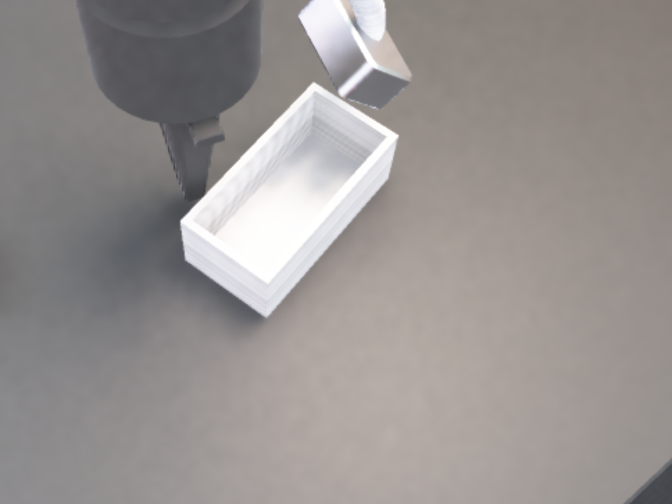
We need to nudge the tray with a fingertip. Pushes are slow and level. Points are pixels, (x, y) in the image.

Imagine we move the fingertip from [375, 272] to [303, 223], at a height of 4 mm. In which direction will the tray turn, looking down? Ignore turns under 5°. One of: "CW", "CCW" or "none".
none
